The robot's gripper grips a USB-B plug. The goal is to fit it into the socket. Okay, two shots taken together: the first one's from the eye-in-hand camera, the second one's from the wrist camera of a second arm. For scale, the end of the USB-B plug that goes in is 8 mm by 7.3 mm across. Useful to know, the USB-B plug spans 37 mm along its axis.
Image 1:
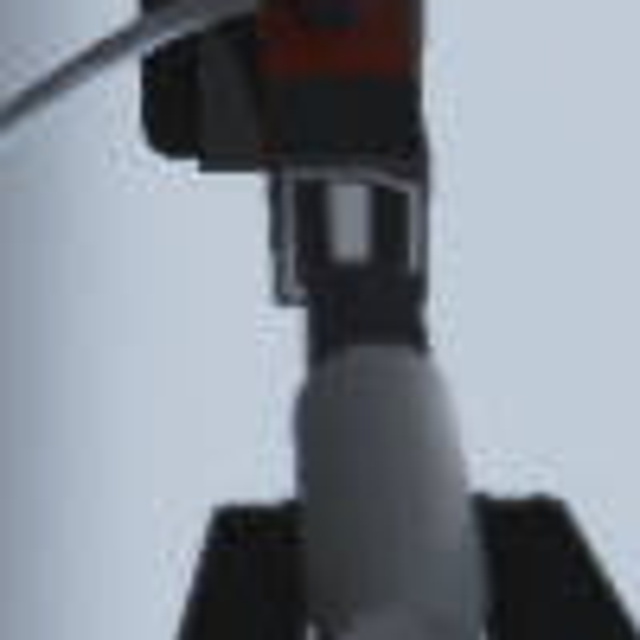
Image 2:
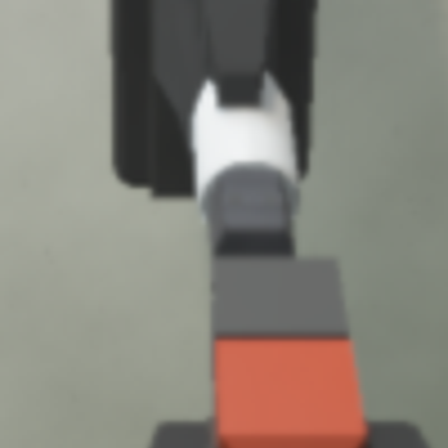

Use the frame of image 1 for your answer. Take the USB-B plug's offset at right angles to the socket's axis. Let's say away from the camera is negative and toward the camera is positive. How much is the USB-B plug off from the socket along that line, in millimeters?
-1.4 mm
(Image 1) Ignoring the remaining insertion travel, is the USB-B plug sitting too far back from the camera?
Yes.
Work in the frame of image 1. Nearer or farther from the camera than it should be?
farther
